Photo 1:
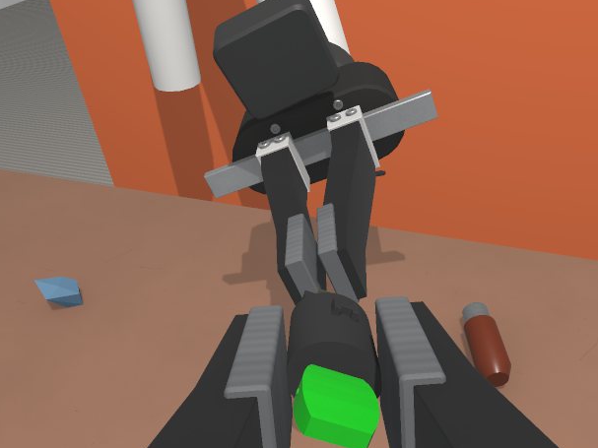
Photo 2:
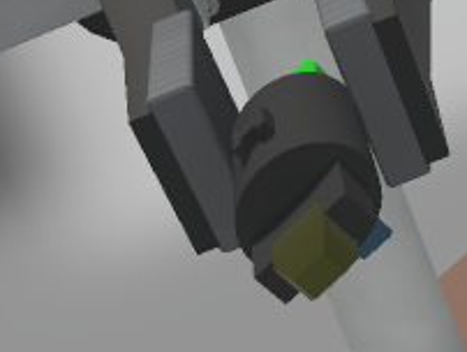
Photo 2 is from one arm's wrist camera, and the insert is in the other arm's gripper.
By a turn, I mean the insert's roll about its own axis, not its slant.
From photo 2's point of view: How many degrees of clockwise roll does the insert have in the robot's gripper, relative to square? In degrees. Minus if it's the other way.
-23

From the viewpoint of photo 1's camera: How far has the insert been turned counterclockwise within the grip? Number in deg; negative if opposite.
-23

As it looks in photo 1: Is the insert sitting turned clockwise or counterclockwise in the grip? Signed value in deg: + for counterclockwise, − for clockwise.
-23

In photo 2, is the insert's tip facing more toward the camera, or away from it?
Toward

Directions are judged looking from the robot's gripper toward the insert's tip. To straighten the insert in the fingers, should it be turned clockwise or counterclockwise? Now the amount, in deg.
23 deg counterclockwise

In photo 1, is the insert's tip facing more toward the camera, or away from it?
Away
